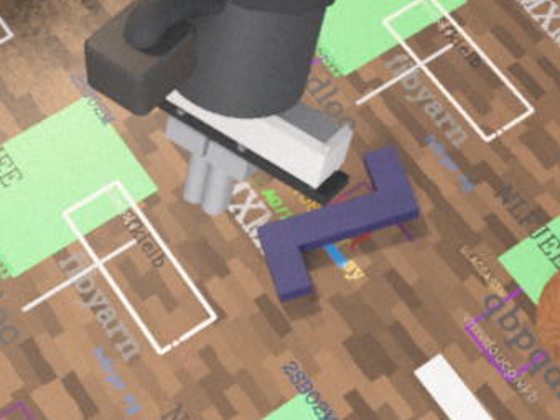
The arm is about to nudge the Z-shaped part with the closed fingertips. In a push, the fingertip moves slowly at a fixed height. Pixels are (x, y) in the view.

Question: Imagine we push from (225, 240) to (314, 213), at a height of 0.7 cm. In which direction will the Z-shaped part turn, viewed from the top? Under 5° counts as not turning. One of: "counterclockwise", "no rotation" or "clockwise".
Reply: clockwise

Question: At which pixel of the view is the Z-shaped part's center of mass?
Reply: (338, 222)
